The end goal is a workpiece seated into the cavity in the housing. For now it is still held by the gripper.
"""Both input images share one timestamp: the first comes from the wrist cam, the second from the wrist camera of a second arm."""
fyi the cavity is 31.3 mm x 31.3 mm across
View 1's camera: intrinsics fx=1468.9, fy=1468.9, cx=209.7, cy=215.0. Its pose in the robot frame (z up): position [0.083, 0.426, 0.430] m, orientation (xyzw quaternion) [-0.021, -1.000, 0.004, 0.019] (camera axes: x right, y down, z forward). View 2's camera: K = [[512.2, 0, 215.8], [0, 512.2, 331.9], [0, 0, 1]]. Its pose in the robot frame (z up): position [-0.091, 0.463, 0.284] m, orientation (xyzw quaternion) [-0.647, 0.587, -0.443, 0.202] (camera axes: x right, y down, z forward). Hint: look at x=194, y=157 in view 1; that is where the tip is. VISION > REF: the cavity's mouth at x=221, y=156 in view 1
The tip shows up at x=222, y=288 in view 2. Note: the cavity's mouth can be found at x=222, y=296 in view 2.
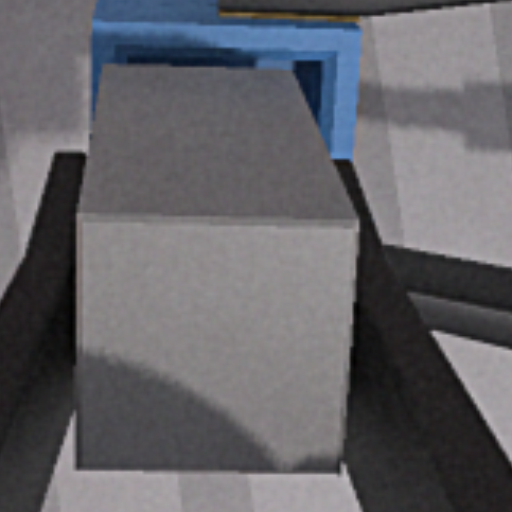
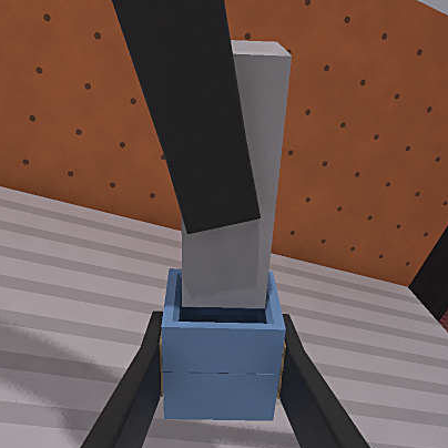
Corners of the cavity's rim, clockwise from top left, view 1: x=126, y=57, x=324, y=63, x=312, y=251, x=122, y=246
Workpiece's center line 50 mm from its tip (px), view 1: x=204, y=257
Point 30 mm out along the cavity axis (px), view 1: x=231, y=210
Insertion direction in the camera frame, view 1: [-0.04, -0.29, 0.96]
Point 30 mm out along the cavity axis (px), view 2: x=226, y=220
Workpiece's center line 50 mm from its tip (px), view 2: x=228, y=154
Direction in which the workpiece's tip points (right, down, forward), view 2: [-0.04, 0.82, 0.57]
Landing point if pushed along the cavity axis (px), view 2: x=222, y=290
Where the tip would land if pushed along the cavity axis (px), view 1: x=194, y=155
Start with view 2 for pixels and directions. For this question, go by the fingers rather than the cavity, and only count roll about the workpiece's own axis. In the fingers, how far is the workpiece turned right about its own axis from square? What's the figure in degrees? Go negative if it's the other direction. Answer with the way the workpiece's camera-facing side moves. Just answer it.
0
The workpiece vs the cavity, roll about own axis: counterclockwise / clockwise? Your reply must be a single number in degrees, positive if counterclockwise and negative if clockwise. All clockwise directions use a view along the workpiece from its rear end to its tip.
0
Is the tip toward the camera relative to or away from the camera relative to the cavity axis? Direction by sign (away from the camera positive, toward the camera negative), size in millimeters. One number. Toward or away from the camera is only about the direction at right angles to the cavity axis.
4
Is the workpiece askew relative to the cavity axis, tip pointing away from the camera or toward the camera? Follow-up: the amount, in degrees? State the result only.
0°
